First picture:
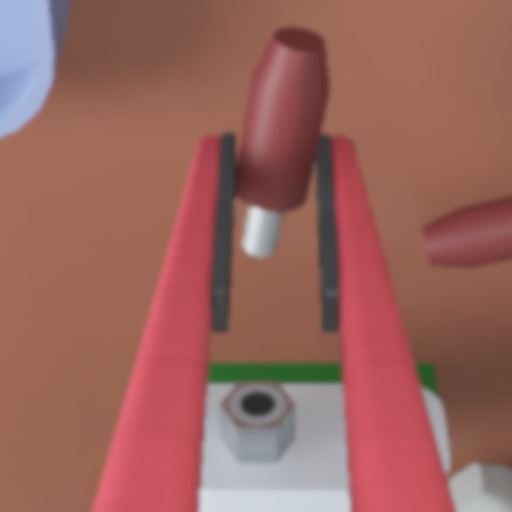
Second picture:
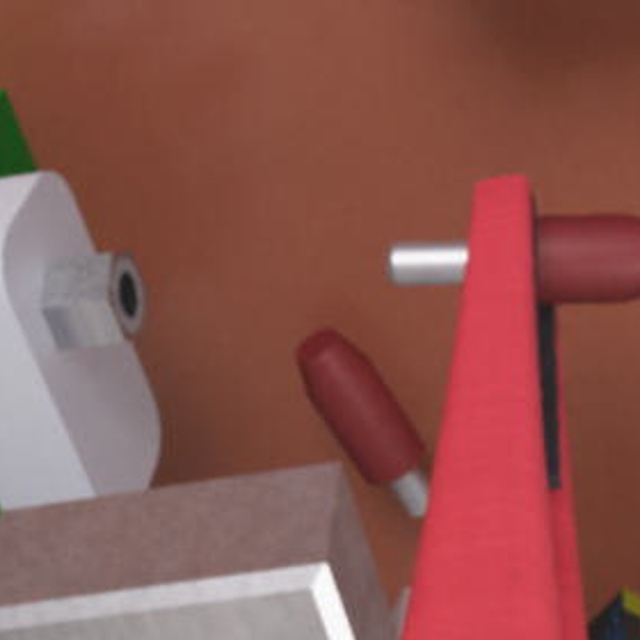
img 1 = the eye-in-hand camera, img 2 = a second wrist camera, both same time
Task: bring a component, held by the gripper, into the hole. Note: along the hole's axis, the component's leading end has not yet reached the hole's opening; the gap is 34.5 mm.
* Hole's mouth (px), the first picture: [257, 404]
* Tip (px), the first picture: [259, 249]
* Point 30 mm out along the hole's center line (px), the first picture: [256, 270]
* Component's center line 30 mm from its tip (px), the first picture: [291, 79]
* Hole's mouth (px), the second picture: [128, 295]
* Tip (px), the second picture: [389, 264]
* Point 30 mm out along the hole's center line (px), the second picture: [354, 264]
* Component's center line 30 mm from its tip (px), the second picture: [628, 258]
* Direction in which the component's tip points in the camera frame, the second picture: [-1.00, 0.02, 0.02]
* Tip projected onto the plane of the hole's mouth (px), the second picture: [128, 299]
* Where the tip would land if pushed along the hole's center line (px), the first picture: [260, 405]
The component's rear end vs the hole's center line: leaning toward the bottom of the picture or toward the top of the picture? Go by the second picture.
Down
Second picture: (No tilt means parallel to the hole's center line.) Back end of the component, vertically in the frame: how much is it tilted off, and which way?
6°, down
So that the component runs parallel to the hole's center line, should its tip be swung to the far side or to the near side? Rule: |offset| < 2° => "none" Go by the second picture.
Far side
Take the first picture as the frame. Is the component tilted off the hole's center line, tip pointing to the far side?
No
